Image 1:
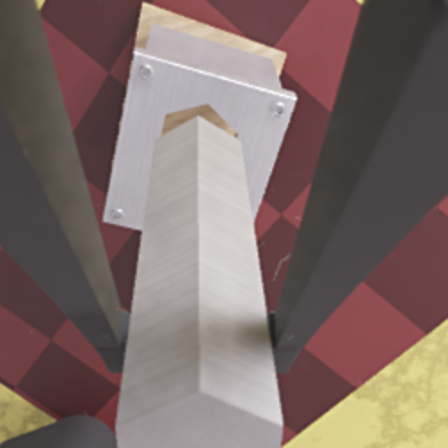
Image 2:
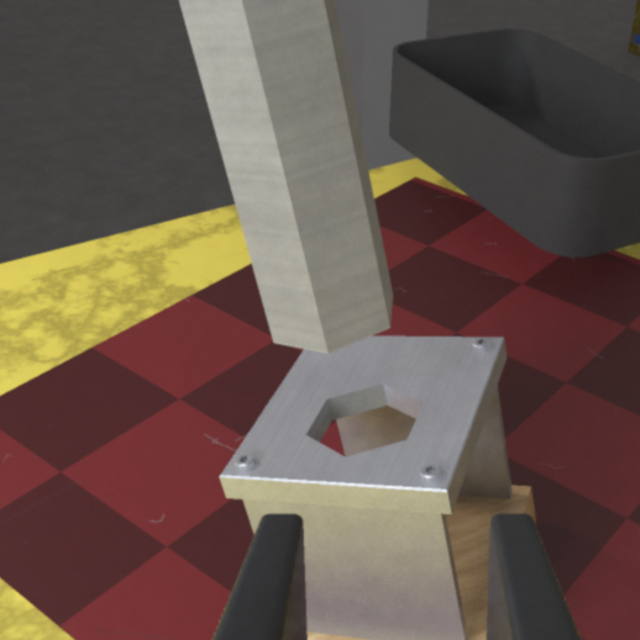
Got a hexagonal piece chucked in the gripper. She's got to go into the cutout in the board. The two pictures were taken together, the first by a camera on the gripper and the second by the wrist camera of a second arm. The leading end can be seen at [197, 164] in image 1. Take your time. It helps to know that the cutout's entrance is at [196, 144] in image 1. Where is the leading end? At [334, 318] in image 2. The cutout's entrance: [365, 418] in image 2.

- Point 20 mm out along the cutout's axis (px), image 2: [351, 357]
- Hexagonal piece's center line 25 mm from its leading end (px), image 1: [198, 196]
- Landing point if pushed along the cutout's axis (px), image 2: [361, 434]
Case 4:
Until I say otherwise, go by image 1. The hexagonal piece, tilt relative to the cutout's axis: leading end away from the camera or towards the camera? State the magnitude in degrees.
0.0°
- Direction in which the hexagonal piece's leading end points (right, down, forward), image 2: [0.17, 0.84, 0.51]
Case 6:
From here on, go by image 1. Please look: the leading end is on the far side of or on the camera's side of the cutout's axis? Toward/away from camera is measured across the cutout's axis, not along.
Camera's side
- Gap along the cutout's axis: 36.5 mm
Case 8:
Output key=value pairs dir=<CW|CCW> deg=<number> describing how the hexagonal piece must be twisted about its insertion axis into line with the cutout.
dir=CW deg=14.6
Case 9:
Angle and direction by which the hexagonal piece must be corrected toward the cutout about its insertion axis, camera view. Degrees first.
14.6° clockwise
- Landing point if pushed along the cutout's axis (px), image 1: [197, 126]
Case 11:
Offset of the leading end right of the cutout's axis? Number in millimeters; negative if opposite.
0.5
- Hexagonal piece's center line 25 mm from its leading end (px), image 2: [313, 227]
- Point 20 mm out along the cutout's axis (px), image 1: [196, 165]
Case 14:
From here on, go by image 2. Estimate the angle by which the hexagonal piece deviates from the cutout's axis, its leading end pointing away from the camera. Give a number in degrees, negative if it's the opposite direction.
0.0
